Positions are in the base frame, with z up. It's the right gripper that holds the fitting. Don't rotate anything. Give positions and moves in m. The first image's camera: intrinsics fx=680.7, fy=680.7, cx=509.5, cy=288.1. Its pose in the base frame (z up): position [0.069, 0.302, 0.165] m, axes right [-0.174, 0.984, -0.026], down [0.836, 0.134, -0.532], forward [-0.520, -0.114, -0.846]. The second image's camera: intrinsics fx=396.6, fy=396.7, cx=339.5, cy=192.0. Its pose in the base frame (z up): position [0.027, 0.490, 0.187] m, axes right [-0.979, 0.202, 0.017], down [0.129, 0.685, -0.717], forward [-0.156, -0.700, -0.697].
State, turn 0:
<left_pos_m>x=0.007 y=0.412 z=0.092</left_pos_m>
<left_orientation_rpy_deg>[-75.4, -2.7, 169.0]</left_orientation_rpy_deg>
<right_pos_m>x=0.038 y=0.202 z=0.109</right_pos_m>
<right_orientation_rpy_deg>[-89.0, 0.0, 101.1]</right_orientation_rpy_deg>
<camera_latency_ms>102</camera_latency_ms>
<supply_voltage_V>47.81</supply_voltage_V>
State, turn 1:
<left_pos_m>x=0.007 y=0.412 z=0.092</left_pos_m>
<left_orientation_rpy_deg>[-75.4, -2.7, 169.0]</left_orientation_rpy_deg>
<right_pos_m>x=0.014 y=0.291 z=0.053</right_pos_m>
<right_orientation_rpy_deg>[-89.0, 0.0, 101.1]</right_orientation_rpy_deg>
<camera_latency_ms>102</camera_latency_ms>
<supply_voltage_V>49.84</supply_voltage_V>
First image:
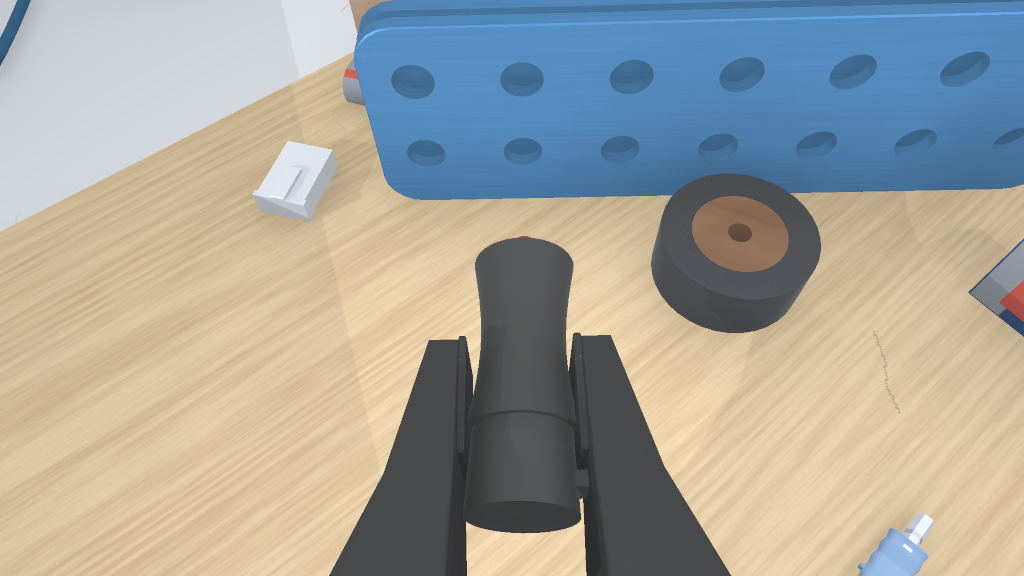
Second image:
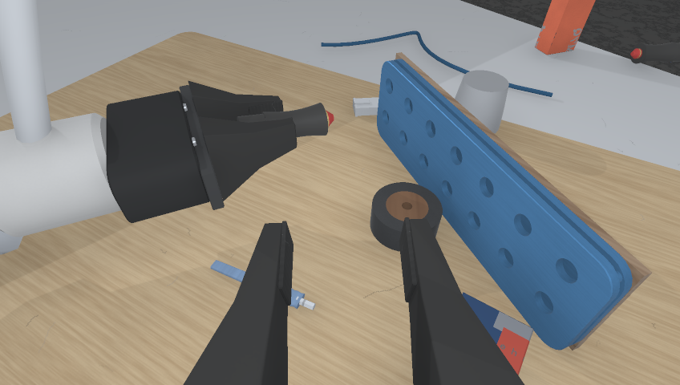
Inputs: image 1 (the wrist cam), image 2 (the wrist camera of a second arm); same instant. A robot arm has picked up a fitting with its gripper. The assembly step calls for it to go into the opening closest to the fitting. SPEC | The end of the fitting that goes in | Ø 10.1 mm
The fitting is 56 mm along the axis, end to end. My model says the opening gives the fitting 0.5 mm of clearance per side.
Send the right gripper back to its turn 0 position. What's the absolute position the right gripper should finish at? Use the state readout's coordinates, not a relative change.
x=0.038 y=0.202 z=0.109

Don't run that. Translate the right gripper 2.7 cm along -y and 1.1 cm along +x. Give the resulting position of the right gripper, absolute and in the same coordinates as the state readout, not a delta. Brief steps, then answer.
Now at x=0.014 y=0.291 z=0.053
Move by x=0.011 y=-0.027 z=0.000
x: 0.014 + 0.011 = 0.025
y: 0.291 - 0.027 = 0.264
z: 0.053 + 0.000 = 0.053
So: x=0.025 y=0.264 z=0.053
